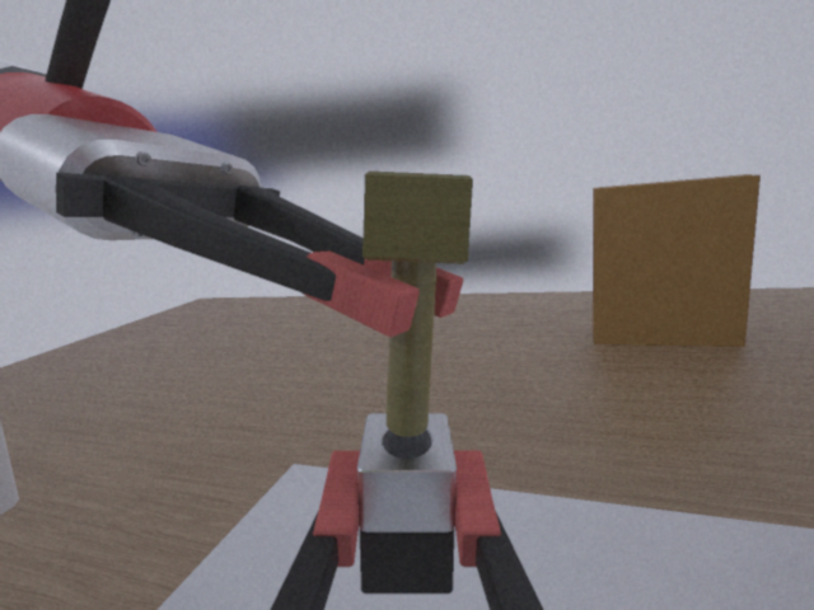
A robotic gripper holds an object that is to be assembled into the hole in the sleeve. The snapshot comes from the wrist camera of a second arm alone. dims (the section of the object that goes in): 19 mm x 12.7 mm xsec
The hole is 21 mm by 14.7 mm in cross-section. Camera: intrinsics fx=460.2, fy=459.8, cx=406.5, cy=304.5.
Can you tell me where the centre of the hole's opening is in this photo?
[406, 438]
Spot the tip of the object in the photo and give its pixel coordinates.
[406, 422]
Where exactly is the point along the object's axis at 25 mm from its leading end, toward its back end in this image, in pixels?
[410, 341]
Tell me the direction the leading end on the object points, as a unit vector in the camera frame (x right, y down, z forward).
[-0.04, 0.98, 0.17]
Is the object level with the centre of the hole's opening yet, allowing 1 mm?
No
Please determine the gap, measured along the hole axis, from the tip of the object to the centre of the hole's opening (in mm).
5
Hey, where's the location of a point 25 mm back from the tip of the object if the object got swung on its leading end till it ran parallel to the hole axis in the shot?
[406, 342]
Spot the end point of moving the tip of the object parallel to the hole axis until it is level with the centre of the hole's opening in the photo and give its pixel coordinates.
[406, 438]
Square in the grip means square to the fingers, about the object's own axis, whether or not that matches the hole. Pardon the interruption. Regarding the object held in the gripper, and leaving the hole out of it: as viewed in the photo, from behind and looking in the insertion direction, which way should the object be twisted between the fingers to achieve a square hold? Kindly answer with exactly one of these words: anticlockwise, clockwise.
clockwise
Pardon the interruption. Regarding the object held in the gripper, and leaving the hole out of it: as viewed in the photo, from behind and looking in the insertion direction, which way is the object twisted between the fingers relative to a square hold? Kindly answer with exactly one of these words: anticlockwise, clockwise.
anticlockwise
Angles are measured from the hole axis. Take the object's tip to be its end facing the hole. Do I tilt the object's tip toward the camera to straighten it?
No.
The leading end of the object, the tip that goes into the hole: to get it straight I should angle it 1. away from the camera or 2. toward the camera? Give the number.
1
